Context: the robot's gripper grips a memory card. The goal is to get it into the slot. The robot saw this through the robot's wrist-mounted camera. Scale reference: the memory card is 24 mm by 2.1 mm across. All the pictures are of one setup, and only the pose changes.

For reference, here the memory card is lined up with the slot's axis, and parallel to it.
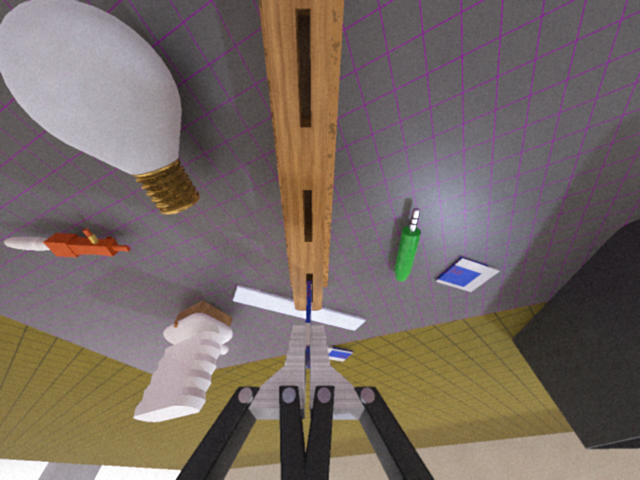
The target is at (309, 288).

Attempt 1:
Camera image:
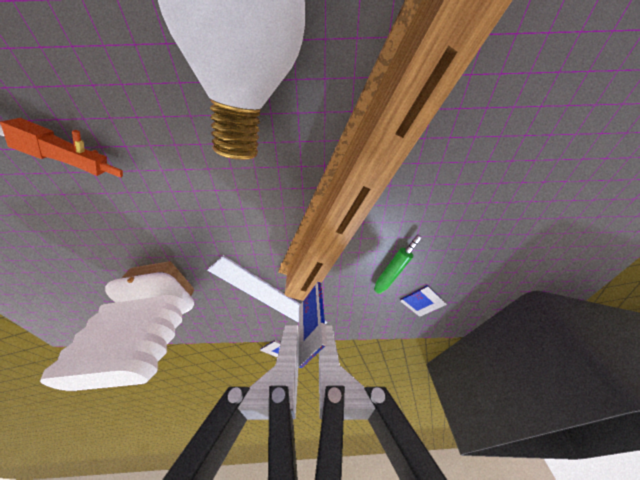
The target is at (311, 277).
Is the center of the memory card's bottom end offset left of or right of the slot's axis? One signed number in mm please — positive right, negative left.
-1.1
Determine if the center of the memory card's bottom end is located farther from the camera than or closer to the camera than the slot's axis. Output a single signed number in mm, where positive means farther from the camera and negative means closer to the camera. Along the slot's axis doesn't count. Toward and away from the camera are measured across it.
+2.4
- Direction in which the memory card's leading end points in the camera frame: [-0.05, -0.64, 0.76]

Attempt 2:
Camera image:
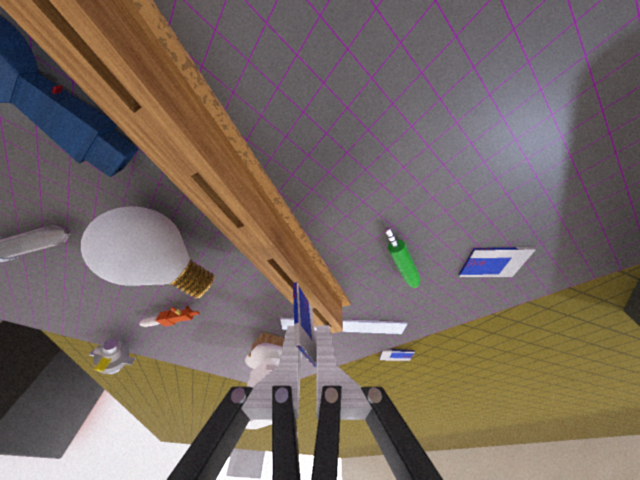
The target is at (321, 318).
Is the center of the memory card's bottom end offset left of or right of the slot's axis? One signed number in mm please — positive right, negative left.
-11.6
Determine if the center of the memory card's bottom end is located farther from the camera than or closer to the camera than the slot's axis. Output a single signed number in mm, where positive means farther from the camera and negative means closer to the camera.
-28.1
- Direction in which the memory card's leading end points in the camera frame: [-0.10, -0.63, 0.77]

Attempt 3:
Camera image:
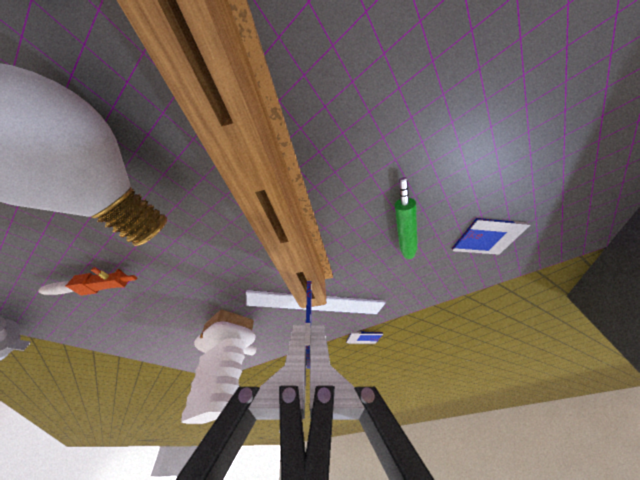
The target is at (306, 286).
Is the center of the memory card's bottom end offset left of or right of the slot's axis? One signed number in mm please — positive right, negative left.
+1.6
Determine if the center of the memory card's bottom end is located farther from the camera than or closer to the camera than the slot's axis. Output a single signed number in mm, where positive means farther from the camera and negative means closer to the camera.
+5.2
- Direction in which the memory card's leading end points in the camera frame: [0.00, -0.65, 0.76]

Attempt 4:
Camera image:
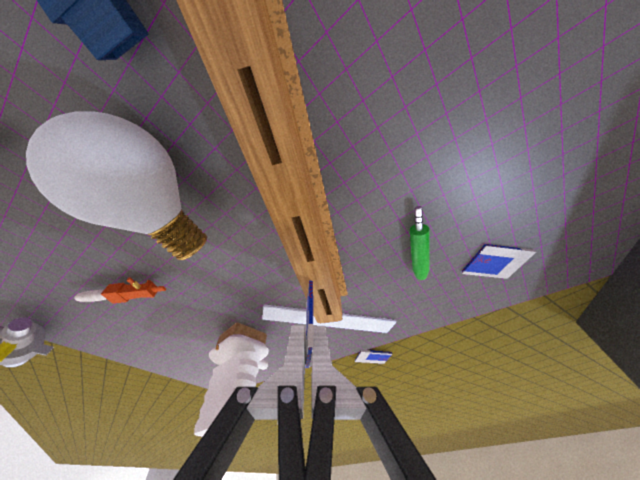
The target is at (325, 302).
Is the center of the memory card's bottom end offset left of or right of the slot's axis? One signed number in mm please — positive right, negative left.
-8.6
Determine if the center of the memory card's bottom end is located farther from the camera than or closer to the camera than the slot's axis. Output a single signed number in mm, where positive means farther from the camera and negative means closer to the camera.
-8.8
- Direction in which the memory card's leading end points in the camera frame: [-0.01, -0.68, 0.73]

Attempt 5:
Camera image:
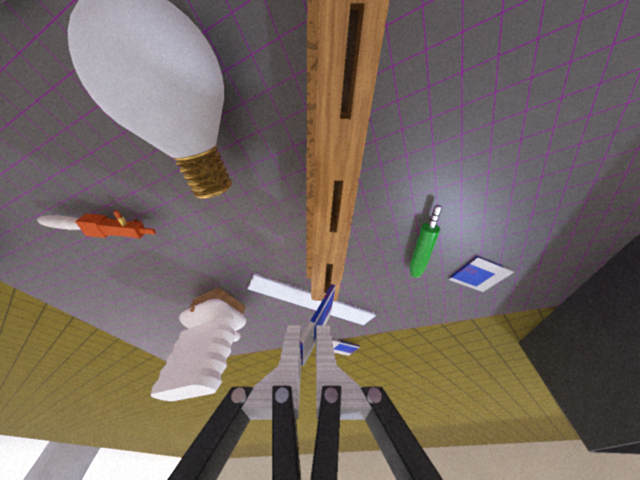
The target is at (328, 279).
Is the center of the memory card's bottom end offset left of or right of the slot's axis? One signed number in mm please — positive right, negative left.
+1.7
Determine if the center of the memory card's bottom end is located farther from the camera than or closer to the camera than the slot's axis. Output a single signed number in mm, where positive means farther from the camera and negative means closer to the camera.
+1.7
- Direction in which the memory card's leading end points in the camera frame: [0.45, -0.57, 0.68]

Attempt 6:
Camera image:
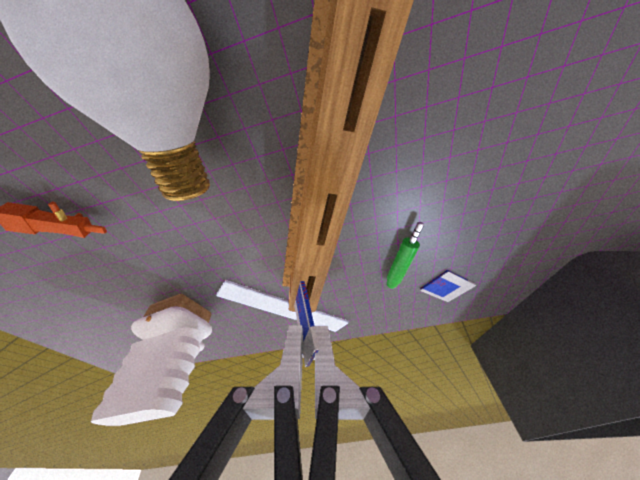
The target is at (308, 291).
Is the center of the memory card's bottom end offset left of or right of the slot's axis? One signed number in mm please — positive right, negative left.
-5.2
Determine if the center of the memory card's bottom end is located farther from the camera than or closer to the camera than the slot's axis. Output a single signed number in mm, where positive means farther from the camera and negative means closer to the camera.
-1.7
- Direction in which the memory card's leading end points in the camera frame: [-0.22, -0.74, 0.64]

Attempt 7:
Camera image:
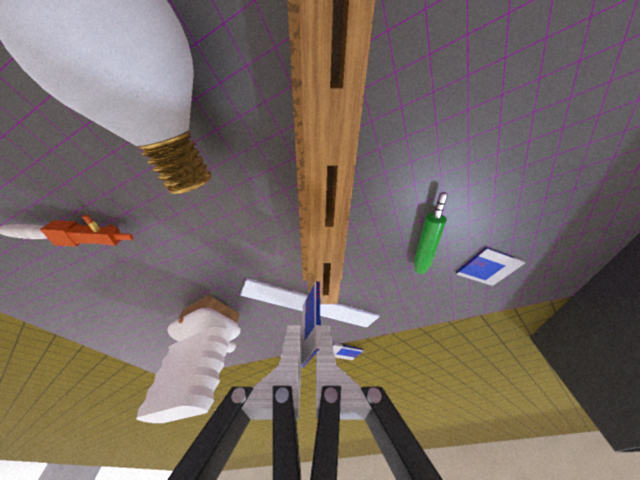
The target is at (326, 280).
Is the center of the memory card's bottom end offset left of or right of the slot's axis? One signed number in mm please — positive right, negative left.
-8.3
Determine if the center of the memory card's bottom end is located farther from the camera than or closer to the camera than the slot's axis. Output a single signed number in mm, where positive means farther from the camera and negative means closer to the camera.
+9.0
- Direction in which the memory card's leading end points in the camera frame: [0.00, -0.69, 0.72]
